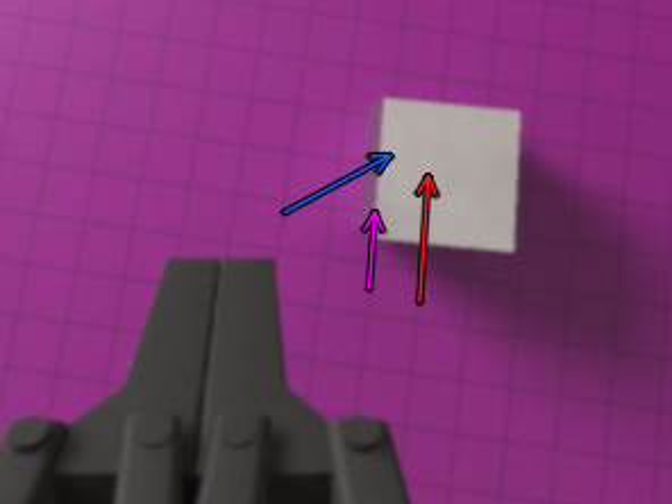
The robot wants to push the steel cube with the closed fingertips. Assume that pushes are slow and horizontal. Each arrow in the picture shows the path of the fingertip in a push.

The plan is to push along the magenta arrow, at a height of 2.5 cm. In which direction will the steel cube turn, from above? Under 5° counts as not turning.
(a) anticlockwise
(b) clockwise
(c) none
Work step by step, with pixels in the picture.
The push goes from (369, 289) to (375, 212).
In the picture, it goes mostly up.
The center of mass is at (434, 173).
The push's line passes left of the center of mass.
Pushing up, left of the center of mass, turns it clockwise.
Answer: b
